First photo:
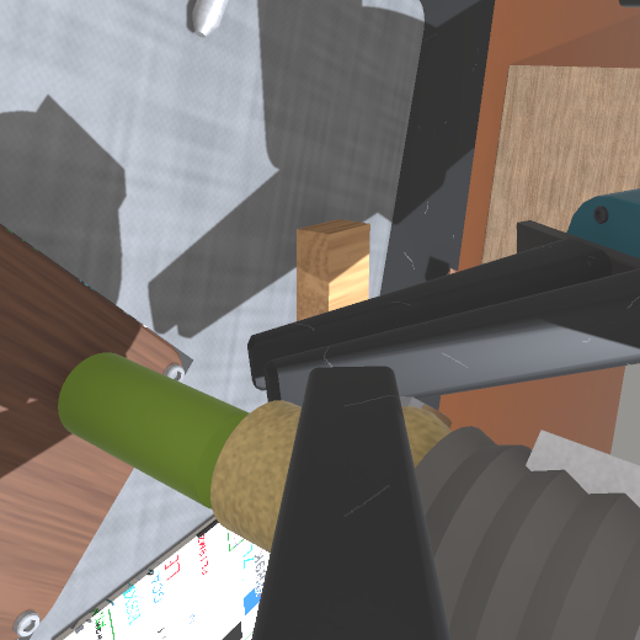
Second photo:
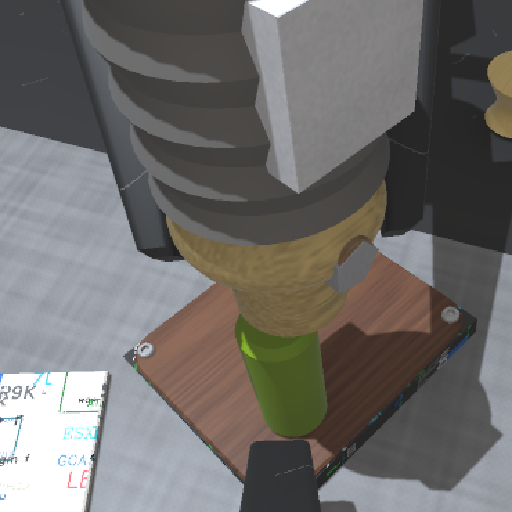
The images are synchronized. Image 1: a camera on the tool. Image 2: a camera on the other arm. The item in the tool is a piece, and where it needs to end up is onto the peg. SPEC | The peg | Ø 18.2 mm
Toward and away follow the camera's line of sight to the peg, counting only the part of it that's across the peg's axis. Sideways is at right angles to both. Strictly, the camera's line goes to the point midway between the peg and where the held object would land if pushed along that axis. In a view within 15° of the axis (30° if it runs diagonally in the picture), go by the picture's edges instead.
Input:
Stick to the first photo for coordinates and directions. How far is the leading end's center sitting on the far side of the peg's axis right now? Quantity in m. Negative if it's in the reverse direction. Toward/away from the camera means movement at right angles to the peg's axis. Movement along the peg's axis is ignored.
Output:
-0.0049
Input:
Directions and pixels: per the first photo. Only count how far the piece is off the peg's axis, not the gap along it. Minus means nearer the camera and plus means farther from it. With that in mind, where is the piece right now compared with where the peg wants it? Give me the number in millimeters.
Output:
-4.9 mm
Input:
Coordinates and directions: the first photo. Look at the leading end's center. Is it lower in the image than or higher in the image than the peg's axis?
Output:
higher
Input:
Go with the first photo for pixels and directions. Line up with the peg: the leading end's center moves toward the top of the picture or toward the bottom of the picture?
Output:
down
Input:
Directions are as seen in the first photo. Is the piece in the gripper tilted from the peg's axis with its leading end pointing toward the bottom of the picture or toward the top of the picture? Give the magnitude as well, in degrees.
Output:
0 degrees
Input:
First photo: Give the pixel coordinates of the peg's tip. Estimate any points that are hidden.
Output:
[241, 465]
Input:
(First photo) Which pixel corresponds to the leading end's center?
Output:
[260, 464]
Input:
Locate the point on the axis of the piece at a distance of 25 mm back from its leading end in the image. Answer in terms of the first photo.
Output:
[379, 522]
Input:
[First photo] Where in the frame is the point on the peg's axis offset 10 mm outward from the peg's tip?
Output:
[283, 486]
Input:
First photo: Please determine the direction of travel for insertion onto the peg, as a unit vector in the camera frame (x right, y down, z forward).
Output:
[-0.82, -0.25, 0.51]
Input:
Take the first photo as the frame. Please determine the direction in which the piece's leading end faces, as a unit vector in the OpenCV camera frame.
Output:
[-0.82, -0.25, 0.51]
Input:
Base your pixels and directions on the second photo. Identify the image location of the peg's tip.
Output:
[274, 321]
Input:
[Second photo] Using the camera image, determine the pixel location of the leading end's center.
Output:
[291, 290]
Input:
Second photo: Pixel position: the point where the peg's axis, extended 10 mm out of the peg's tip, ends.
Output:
[268, 292]
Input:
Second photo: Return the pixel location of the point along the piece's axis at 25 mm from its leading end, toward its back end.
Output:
[276, 200]
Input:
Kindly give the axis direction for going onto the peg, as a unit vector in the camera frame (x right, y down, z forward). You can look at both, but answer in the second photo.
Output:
[0.08, 0.54, 0.84]
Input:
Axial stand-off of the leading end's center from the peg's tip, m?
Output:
0.0070 m
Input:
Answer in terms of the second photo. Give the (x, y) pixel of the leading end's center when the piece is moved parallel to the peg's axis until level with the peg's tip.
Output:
[295, 310]
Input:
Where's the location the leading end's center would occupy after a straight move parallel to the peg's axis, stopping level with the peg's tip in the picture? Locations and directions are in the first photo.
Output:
[230, 450]
